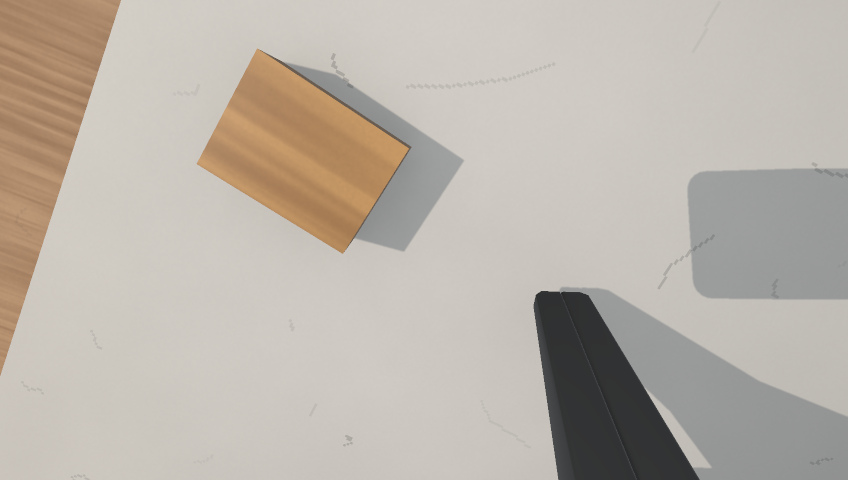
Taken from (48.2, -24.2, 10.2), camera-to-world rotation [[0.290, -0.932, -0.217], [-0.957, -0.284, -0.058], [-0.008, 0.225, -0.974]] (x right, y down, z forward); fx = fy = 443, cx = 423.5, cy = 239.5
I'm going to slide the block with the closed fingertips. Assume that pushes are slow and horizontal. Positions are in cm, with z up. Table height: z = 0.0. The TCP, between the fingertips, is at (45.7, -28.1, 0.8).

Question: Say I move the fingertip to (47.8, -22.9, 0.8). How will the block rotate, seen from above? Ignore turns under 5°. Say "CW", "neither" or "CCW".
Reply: CCW

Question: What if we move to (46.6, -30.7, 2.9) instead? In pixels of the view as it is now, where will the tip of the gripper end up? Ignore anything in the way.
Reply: (752, 333)
